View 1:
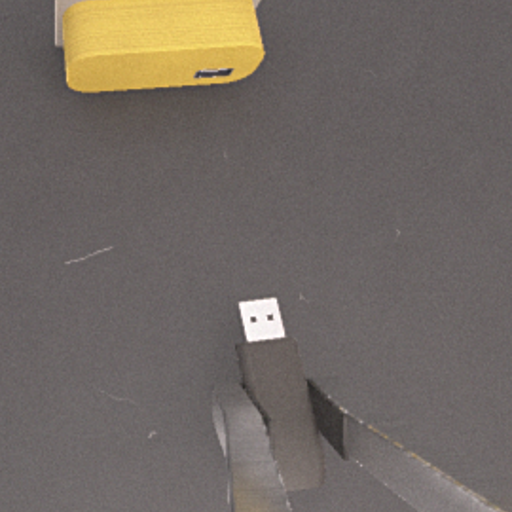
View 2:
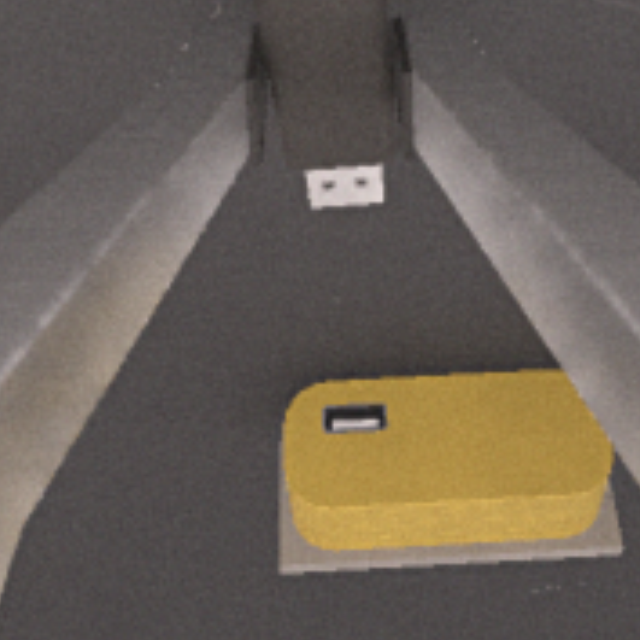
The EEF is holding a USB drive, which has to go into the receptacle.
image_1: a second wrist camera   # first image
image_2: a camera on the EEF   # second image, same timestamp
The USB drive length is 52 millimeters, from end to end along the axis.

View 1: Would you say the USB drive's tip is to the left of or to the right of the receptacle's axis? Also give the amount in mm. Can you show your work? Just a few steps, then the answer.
Tip at (255, 300), receptacle at (213, 73)
Gap along the axis ≈ 82.7 mm
Pushed straight in, it lands at (212, 69)
Its miss has a component of 0.7 px to the left
Scale that way ≈ 2.83 px/mm
Offset = 0.7 / 2.83 = 0.2 mm
So: 0.2 mm left
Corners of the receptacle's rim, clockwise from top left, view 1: (198, 70), (232, 68), (228, 75), (194, 77)
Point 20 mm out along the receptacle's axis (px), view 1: (222, 122)
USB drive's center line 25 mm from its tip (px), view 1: (274, 384)
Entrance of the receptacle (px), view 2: (355, 418)
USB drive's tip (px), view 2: (347, 194)
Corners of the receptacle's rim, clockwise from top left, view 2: (325, 408), (383, 405), (384, 427), (326, 431)
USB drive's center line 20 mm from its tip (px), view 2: (336, 113)
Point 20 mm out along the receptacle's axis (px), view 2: (351, 371)
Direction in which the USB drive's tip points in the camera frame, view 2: [0.07, 0.72, 0.69]
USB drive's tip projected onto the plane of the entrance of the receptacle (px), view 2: (362, 432)

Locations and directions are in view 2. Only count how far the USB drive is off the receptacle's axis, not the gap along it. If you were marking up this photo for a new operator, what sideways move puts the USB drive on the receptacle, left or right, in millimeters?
Left, 1.3 mm

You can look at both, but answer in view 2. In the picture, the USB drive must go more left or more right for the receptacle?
More left

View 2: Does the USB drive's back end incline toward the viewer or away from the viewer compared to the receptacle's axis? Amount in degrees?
0°

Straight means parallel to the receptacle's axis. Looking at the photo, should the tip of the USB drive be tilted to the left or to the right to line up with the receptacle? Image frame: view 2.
To the left.

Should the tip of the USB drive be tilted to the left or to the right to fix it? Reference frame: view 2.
The tip should be tilted to the left.

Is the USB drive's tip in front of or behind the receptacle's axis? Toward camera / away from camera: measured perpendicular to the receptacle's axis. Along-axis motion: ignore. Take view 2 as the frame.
In front

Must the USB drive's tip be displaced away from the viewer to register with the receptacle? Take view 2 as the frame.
Yes
